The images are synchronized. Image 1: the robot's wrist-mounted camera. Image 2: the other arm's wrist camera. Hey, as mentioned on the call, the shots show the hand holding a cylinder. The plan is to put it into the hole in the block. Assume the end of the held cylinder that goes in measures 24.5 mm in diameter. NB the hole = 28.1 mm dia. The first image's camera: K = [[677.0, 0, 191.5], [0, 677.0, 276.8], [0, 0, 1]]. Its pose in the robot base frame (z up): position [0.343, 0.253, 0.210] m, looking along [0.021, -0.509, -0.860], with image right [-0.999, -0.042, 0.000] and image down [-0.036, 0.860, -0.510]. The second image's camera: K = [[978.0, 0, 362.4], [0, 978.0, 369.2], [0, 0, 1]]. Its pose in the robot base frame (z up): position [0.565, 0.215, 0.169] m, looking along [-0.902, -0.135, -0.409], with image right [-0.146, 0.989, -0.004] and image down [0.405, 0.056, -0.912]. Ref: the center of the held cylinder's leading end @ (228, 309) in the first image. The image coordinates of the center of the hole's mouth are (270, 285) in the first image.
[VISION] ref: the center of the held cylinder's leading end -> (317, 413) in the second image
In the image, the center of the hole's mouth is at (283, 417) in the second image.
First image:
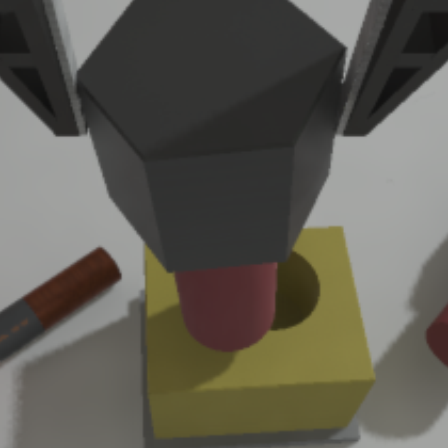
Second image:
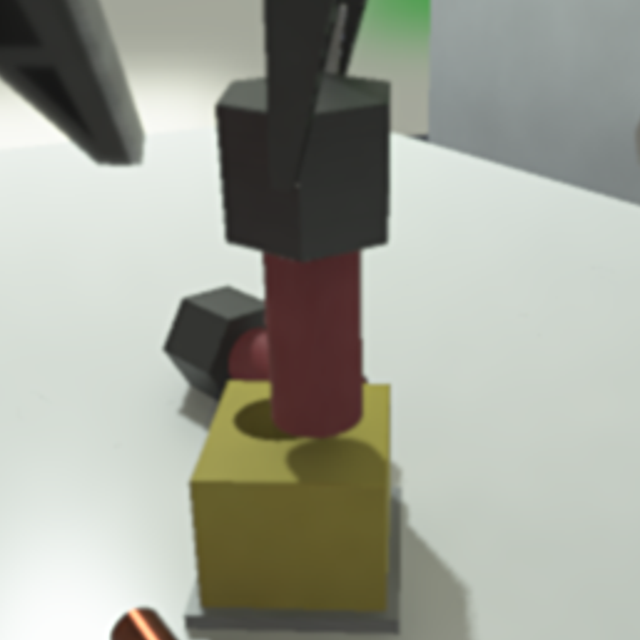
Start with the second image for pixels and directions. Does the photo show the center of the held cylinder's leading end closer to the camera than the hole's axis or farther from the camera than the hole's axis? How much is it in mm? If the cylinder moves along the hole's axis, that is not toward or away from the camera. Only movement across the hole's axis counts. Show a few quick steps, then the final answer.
The second image: tip at (317, 413), hole at (283, 417)
The first image: tip at (228, 309), hole at (270, 285)
Let g be the gap along the axis, d the offset away from the second image's camera, and s the offset to the right in the second image
s ≈ 9.5 mm
In the second image it looks 0.7 mm out along the axis: 0.89 g + 0.45 d - 0.01 s = 0.7
In the first image it looks -9.7 mm across the axis (right is positive): 0.92 d + 0.4 s = -9.7
Solving: g = 8.3 mm, d = -14.7 mm
Final answer: Closer, 14.7 mm

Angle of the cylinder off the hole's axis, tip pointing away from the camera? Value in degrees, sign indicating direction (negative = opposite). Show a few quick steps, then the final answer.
Tip at (317, 413)
50 mm back along its center line: (311, 236)
If it were straight, that would be at (313, 231)
The difference has a component of 4.8 px closer to the camera
At about 1.16 px/mm, that's 4.8 / 1.16 = 4.1 mm
Its upper end leans asin(4.1 / 50) = 5° that way, so its tip points farther from the camera
Final answer: +5

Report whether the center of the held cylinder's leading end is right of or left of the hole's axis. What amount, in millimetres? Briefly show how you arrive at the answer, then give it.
Tip at (317, 413), hole at (283, 417)
Gap along the axis ≈ 8.3 mm
Pushed straight in, it lands at (318, 441)
Its miss has a component of 34.5 px right
Scale that way ≈ 3.63 px/mm
Offset = 34.5 / 3.63 = 9.5 mm
Final answer: Right, 9.5 mm
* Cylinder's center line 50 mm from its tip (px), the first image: (219, 194)
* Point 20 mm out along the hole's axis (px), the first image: (278, 247)
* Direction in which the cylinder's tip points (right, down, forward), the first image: [0.08, 0.50, 0.86]
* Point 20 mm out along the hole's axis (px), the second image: (280, 352)
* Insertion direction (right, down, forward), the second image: [0.00, 0.91, 0.41]
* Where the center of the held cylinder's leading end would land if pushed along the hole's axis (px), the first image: (226, 323)

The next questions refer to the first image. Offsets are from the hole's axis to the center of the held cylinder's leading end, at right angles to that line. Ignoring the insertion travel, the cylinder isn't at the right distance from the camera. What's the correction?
Move it farther from the camera.

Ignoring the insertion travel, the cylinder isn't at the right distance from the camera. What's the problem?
It's too close to the camera.

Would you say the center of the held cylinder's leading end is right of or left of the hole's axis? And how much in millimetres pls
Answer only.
Left, 10.5 mm

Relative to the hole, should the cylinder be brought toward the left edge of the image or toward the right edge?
It should be brought toward the right edge.
